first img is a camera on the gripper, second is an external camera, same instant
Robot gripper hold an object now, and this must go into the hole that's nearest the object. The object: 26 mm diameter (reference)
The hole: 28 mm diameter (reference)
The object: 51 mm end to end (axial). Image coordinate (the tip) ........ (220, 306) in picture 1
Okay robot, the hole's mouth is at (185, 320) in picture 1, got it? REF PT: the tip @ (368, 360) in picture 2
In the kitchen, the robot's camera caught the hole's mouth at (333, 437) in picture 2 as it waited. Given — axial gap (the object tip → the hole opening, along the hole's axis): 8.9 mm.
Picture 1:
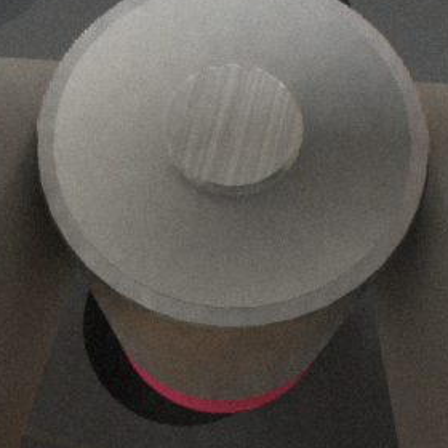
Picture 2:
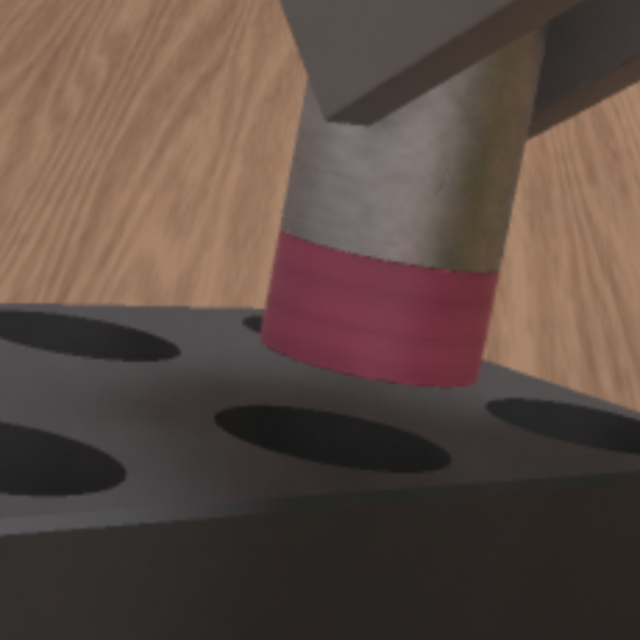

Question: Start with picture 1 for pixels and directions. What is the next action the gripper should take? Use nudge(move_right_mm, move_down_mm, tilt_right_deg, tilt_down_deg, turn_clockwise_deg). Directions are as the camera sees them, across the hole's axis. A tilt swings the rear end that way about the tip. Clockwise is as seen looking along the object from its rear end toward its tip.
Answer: nudge(-4.6, -0.2, 0, 0, 0)

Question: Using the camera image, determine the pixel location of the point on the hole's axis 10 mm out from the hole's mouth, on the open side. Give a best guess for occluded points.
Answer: (183, 302)

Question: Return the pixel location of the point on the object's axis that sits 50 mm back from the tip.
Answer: (232, 132)

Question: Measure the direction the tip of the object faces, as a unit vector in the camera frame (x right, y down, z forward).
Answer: [0.01, 0.34, 0.94]

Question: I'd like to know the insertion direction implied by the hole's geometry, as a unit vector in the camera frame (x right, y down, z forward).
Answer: [0.01, 0.35, 0.94]

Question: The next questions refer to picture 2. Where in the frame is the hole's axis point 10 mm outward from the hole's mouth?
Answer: (348, 353)

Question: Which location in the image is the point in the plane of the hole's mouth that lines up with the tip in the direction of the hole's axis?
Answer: (354, 434)

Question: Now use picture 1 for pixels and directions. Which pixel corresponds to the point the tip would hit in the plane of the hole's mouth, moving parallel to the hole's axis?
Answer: (219, 321)
